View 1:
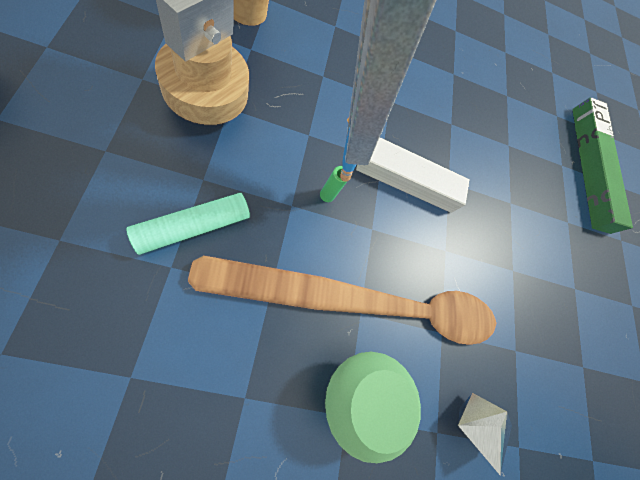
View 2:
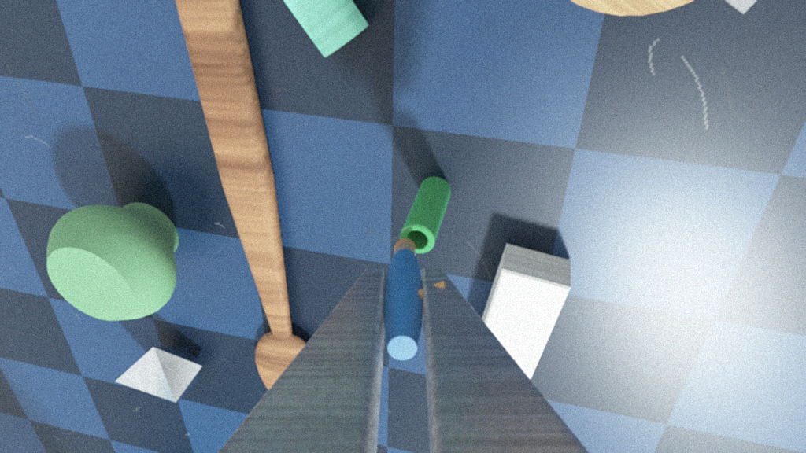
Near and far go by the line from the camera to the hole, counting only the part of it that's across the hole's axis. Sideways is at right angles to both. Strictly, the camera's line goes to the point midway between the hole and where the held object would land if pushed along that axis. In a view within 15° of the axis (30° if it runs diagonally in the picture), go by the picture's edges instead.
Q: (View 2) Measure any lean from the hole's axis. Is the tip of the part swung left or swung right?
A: It's swung left.

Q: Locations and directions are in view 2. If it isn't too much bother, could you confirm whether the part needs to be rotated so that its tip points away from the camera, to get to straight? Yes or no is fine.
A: No

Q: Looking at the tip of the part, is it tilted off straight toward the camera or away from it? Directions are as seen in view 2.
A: Away

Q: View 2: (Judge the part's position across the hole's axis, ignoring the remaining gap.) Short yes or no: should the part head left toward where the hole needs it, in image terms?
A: No

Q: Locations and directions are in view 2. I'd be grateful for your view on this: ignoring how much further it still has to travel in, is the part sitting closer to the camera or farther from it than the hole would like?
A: farther

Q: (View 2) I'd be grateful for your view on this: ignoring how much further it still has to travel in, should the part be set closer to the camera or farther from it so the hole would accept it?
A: closer

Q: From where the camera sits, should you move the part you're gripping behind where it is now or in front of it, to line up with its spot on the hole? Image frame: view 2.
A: In front
